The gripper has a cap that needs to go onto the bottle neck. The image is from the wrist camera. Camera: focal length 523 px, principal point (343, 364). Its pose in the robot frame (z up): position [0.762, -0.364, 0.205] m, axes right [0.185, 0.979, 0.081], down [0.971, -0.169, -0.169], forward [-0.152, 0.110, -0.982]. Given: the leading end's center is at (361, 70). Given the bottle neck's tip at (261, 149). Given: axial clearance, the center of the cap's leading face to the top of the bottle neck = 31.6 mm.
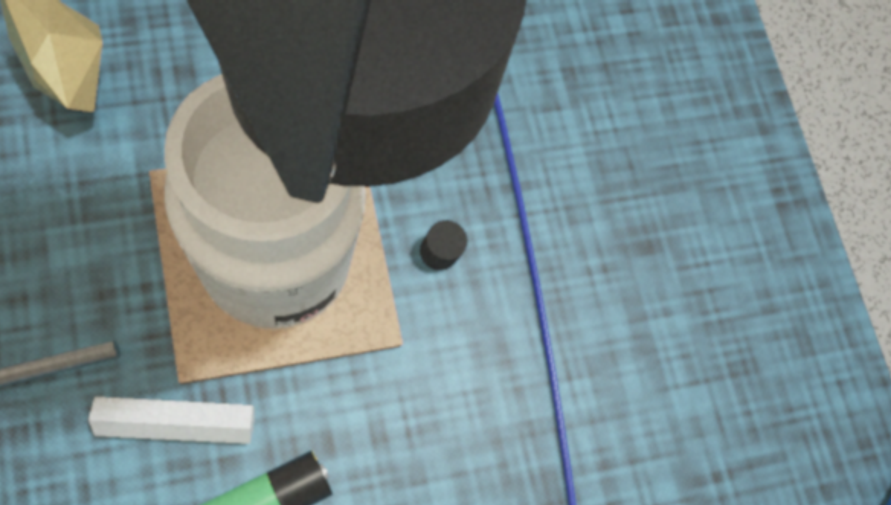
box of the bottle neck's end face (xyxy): [167, 68, 351, 235]
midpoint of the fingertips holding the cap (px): (358, 48)
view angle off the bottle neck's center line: 32°
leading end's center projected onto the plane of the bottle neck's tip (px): (347, 158)
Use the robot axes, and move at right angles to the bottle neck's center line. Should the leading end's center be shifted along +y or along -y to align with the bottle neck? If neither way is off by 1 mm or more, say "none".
-y
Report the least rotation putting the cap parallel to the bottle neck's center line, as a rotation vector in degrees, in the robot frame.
[-4, 7, 0]
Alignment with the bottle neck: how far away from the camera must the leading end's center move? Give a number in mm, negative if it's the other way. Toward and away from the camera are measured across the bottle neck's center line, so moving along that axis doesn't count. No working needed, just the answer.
1
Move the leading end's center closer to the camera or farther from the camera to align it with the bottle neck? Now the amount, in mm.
1 mm farther
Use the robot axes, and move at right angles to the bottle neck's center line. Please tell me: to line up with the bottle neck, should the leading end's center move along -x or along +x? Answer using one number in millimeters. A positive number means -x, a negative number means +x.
6
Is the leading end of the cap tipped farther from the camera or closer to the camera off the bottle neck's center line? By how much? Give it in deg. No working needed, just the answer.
6° closer
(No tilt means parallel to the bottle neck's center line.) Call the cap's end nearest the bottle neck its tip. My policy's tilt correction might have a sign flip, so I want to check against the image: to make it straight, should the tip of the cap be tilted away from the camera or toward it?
The tip should be tilted away from the camera.
